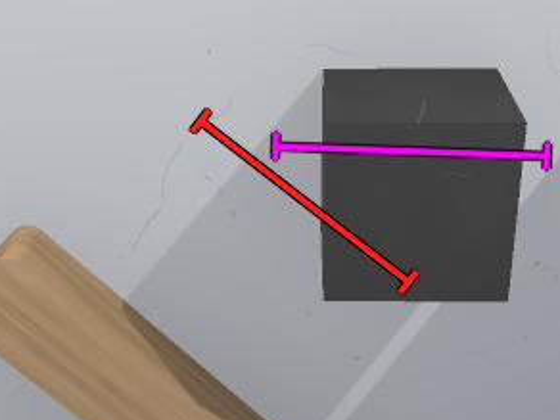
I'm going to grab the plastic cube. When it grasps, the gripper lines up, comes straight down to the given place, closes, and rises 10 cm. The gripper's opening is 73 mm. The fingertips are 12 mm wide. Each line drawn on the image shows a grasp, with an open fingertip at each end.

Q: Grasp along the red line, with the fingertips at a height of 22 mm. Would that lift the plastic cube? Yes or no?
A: No
